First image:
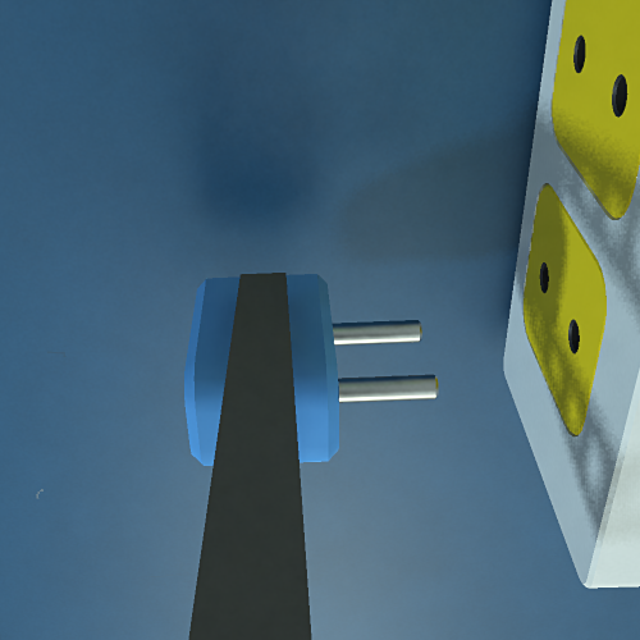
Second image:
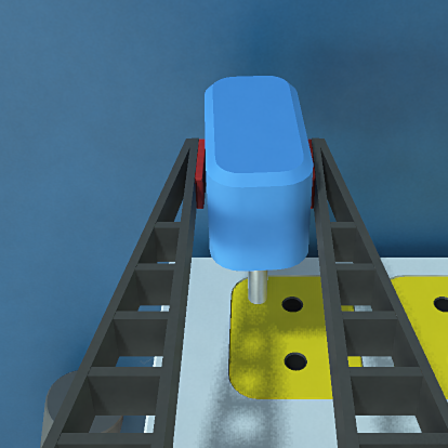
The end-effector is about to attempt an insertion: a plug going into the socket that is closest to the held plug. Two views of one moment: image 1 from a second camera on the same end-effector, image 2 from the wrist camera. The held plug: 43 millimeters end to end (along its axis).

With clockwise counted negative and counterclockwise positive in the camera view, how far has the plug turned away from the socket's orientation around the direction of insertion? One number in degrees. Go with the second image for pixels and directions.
+3.8°
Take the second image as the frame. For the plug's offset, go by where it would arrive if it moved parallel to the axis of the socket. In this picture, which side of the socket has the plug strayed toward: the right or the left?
It has strayed toward the left.
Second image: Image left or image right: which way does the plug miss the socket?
Image left
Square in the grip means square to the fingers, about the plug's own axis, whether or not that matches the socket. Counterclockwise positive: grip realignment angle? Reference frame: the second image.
-3.8°
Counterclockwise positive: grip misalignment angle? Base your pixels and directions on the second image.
+3.8°
